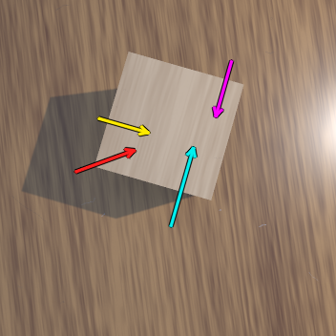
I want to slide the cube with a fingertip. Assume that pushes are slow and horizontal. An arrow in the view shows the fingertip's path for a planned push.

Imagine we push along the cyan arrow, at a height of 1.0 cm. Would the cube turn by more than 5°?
Yes

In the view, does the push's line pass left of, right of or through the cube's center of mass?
Right of it

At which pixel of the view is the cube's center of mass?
[169, 133]
